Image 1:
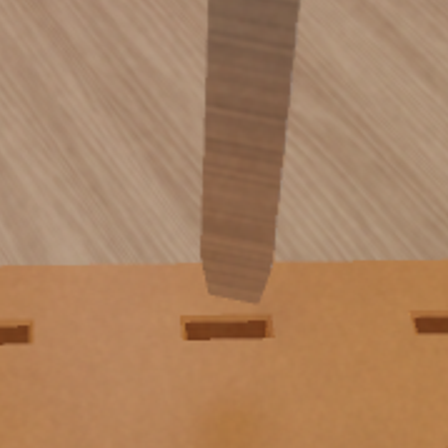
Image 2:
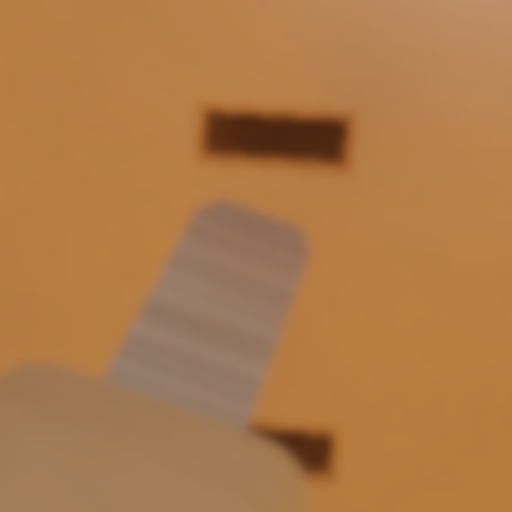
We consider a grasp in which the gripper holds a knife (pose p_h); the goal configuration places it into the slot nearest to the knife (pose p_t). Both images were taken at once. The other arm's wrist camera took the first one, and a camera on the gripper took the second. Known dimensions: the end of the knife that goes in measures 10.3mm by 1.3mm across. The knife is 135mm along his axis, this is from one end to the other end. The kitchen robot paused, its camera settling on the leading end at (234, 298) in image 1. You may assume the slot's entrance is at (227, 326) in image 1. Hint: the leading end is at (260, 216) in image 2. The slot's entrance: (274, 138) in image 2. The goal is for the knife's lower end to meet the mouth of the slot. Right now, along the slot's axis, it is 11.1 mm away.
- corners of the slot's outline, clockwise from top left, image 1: (184, 318), (267, 317), (269, 334), (186, 336)
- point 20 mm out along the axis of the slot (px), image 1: (233, 225)
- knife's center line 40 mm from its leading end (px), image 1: (249, 67)
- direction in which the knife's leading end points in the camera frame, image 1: [-0.10, 0.53, 0.85]
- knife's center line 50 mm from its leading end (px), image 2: (184, 383)
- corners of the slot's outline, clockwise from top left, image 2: (203, 110), (347, 120), (345, 165), (201, 155)
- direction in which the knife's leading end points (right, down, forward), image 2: [-0.01, -0.34, 0.94]
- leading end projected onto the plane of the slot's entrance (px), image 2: (271, 198)
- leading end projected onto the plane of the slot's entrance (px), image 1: (230, 351)
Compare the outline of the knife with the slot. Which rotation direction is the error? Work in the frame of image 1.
Clockwise
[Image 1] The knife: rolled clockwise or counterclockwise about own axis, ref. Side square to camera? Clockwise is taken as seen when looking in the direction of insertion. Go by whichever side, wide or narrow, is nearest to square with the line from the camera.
clockwise
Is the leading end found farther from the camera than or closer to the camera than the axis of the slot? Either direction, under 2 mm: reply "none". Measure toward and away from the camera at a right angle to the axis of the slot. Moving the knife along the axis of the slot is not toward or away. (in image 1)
closer
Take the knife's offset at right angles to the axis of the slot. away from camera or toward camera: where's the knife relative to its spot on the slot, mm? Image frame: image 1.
toward camera, 5.5 mm
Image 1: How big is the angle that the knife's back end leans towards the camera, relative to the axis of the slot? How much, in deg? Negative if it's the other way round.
5
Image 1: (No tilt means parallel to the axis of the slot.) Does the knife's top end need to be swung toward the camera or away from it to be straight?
The top end needs to be swung away from the camera.
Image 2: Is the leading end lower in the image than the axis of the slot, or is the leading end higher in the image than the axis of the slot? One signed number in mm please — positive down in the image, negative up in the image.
5.5
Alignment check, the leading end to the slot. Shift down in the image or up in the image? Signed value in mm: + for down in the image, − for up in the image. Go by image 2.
-5.5
